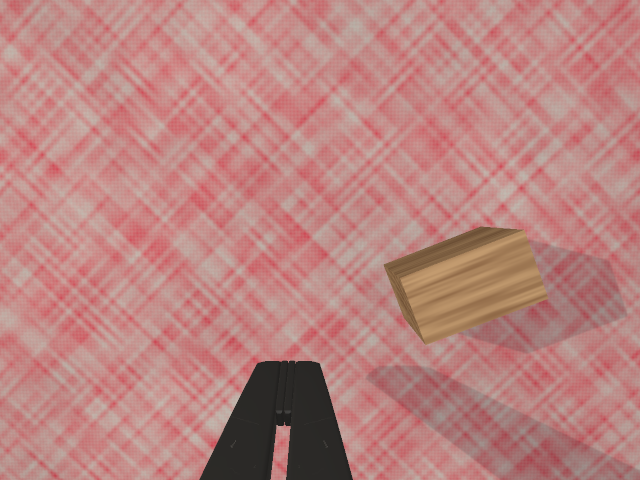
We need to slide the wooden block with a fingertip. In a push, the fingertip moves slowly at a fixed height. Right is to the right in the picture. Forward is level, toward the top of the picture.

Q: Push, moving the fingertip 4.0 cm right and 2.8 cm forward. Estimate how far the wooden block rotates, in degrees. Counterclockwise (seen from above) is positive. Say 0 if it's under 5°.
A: -14

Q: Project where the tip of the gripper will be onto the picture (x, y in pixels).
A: [422, 277]

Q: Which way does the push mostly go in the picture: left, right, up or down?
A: right

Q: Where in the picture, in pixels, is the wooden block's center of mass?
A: [456, 279]

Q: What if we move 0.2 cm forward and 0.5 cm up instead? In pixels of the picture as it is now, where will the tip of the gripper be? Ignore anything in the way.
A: [287, 369]
